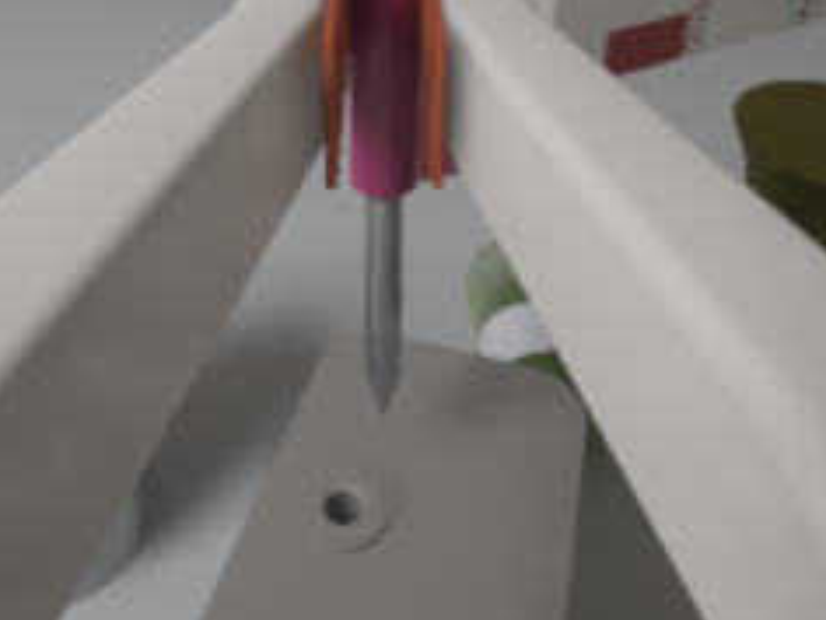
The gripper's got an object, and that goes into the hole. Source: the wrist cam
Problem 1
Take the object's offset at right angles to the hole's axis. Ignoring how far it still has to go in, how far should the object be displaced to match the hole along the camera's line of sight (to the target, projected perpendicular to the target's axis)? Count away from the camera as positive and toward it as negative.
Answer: -8 mm
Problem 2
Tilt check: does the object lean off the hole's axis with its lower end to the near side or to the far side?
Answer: near side
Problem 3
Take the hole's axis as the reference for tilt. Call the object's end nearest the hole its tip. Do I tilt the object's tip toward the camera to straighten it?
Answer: No.
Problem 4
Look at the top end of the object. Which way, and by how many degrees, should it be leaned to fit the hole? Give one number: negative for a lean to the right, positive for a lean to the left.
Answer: -2.0°
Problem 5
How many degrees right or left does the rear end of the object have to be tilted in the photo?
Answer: 2.0° right.
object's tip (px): [383, 413]
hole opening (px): [344, 504]
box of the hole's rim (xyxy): [326, 487, 363, 521]
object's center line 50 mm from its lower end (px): [385, 103]
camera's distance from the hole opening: 14.8 cm
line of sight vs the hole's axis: 37.1 degrees
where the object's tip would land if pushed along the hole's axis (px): [381, 457]
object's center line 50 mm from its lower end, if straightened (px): [399, 112]
